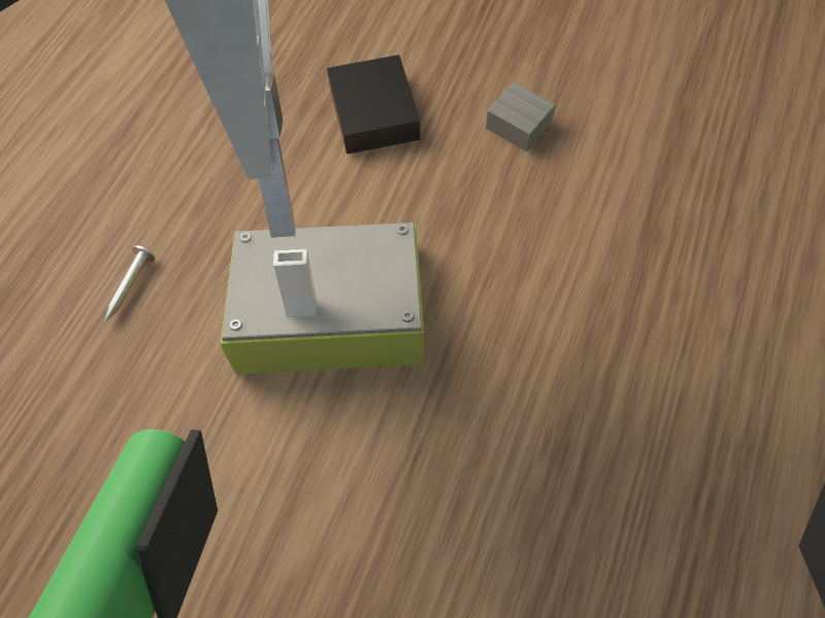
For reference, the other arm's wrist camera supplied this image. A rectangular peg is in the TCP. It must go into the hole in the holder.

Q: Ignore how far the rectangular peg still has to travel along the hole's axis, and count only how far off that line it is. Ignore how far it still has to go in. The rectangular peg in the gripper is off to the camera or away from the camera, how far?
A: Away from the camera, 1.0 mm.

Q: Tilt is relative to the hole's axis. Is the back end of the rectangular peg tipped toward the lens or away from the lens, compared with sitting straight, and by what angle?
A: Away from the lens, 12°
